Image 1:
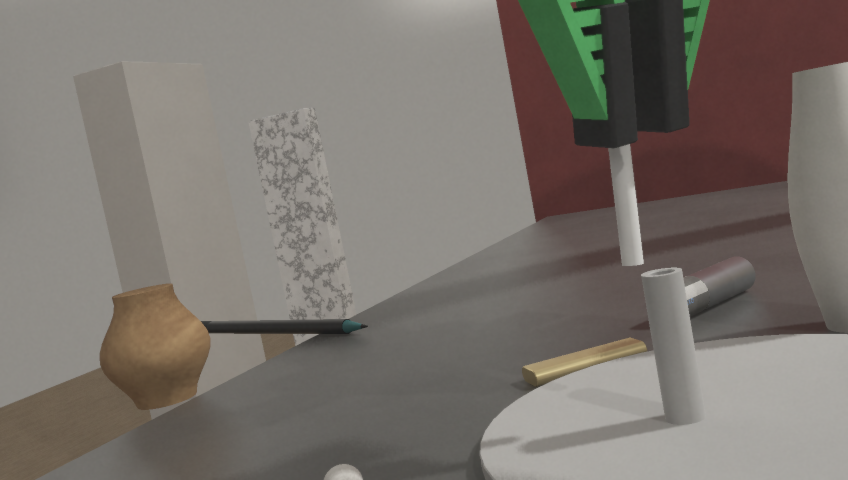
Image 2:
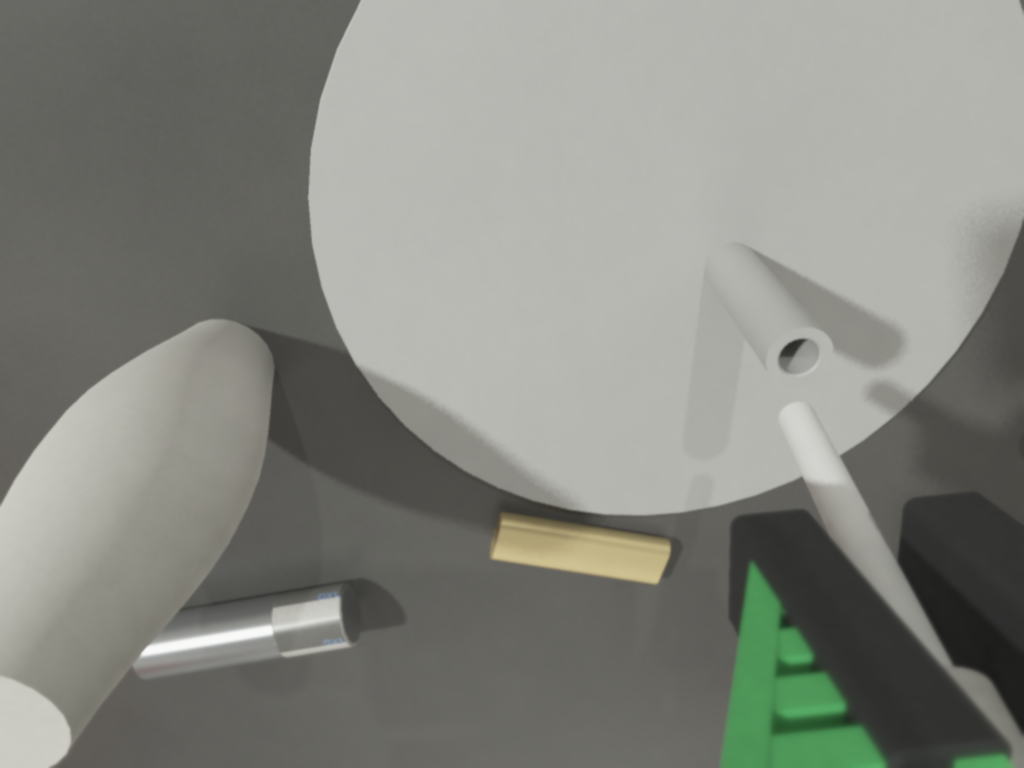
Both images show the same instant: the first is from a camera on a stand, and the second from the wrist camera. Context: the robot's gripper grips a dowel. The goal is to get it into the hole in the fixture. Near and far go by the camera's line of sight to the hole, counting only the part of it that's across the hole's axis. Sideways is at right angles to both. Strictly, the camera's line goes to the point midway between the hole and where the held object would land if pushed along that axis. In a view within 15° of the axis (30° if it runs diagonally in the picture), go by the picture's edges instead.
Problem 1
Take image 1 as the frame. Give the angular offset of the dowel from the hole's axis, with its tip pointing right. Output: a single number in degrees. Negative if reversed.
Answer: -3
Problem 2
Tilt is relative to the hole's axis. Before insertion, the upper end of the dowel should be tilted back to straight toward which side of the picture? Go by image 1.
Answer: Left
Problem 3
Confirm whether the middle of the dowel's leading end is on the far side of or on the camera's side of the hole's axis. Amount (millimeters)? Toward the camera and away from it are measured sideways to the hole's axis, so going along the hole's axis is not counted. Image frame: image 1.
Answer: Far side, 6.1 mm
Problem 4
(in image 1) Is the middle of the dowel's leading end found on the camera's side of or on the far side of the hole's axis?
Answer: Far side
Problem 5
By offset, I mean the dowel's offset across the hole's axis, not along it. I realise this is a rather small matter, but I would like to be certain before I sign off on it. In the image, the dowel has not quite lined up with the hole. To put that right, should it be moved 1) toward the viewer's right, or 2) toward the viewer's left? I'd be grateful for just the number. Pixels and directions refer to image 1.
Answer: 1
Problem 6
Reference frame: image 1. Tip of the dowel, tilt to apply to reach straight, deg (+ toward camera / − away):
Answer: -4°
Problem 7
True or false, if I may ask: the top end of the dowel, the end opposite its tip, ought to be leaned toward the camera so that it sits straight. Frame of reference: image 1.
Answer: True
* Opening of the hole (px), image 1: [661, 272]
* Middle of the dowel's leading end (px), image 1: [632, 264]
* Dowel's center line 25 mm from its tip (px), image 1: [620, 162]
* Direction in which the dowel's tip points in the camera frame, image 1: [0.13, 0.99, 0.05]
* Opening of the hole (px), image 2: [799, 357]
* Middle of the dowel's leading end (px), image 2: [796, 417]
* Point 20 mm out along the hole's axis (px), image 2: [860, 436]
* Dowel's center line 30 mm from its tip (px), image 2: [870, 566]
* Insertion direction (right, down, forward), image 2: [-0.02, -0.49, 0.87]
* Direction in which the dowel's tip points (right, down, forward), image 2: [0.06, -0.50, 0.86]
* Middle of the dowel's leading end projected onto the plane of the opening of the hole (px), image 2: [792, 410]
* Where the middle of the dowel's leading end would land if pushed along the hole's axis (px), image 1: [634, 271]
